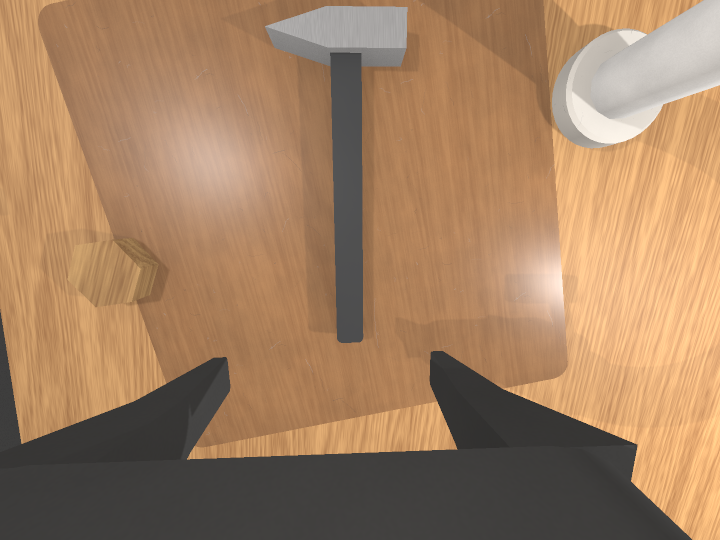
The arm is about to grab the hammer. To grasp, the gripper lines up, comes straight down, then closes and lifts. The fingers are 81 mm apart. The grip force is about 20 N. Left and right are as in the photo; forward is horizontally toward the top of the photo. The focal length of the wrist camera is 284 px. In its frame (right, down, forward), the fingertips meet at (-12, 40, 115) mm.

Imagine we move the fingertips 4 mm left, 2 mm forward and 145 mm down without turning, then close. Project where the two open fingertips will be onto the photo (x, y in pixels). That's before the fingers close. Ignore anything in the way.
(293, 284) and (382, 282)

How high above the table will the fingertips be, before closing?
28 mm

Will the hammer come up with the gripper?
No.
